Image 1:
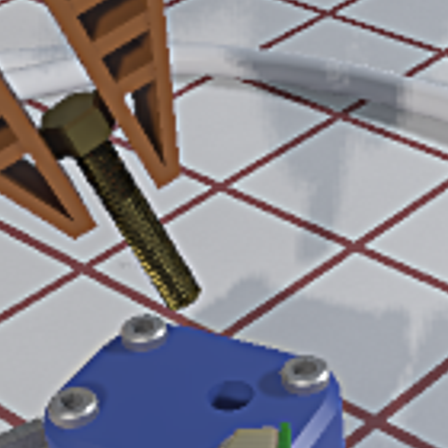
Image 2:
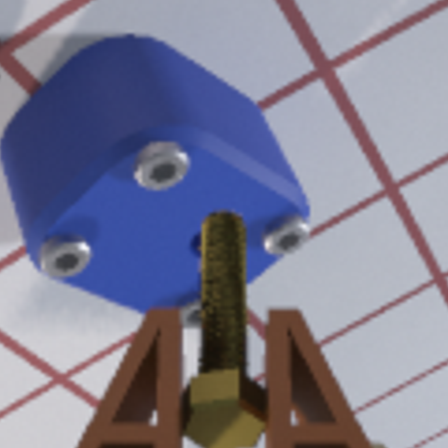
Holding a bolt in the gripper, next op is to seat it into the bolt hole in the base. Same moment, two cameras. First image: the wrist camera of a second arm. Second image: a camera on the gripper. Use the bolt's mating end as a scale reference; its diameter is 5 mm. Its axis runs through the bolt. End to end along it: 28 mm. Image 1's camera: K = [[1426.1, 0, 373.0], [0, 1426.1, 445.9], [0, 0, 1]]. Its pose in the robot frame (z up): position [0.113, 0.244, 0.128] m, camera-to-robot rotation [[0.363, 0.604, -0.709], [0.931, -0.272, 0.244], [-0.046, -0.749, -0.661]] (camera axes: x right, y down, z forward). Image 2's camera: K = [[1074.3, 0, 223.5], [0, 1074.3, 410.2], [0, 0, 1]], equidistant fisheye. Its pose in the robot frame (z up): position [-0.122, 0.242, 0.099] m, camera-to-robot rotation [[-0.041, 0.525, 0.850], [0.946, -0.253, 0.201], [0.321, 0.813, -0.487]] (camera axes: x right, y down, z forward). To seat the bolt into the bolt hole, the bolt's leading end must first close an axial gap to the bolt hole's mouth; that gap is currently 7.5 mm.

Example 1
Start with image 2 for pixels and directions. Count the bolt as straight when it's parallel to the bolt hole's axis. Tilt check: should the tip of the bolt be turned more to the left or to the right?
left
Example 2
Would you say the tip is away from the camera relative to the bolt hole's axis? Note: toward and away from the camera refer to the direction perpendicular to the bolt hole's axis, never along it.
no
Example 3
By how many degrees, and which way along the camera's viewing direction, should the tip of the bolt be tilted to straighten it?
12.5° toward the camera
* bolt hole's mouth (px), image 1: (230, 395)
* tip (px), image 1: (184, 298)
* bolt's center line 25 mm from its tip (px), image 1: (81, 133)
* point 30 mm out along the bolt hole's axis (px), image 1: (199, 182)
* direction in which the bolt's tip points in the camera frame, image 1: [0.39, 0.69, 0.62]
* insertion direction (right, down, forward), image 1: [0.05, 0.75, 0.66]
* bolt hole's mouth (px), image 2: (212, 242)
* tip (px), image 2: (223, 225)
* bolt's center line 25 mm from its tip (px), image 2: (223, 402)
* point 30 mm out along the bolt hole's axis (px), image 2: (299, 445)
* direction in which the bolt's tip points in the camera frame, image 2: [0.00, -0.78, 0.62]
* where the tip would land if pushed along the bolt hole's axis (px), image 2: (202, 178)
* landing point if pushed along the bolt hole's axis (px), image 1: (192, 345)
